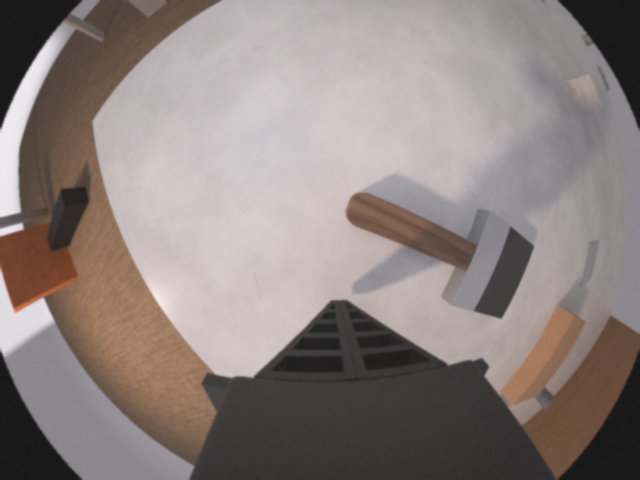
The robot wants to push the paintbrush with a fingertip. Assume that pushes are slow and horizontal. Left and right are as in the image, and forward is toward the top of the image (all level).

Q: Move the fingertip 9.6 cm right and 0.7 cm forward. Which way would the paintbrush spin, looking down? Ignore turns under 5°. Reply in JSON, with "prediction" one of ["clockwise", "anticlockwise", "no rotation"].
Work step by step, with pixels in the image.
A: The push goes from [338, 305] to [473, 285].
In the image, it goes mostly right.
The center of mass is at [476, 260].
The push's line passes below the center of mass.
Pushing right, below the center of mass, turns it counterclockwise.
Answer: {"prediction": "anticlockwise"}

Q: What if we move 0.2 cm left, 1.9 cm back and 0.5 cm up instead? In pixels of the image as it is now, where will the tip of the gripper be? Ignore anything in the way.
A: [335, 335]

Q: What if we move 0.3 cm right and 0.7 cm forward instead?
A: [344, 293]
